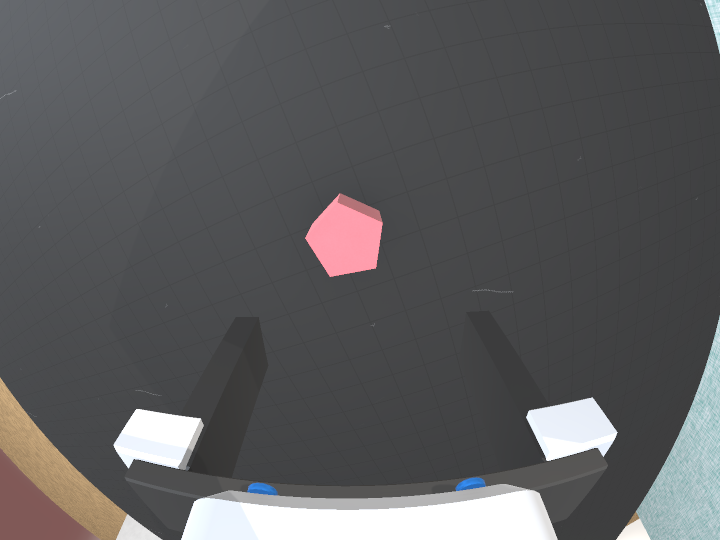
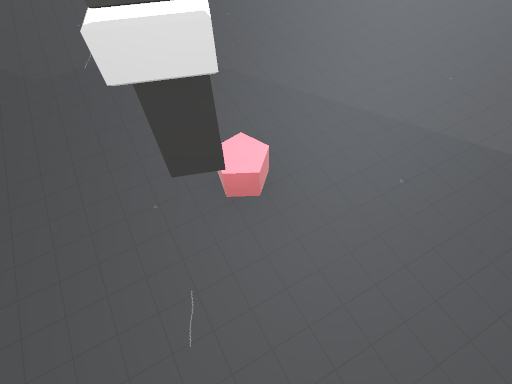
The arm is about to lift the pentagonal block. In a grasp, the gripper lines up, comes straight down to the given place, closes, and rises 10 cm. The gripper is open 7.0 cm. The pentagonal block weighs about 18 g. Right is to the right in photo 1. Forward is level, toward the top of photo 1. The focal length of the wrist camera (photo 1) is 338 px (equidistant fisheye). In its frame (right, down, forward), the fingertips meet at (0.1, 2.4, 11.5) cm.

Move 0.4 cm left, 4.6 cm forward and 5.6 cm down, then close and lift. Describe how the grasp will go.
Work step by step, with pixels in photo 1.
Open fingertips: (277, 184) and (429, 180)
Their height above the table: 1.5 cm
Way in: clear.
The fingers overlap it by 1.0 cm from their tips.
They only catch its edge, so the first finger pushes it aside.
Answer: A finger catches its edge, and pushes it aside.

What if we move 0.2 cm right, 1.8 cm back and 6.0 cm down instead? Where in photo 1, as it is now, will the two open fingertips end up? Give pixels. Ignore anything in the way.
(299, 305) and (431, 302)

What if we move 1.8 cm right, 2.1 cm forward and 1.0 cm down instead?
(313, 274) and (506, 269)
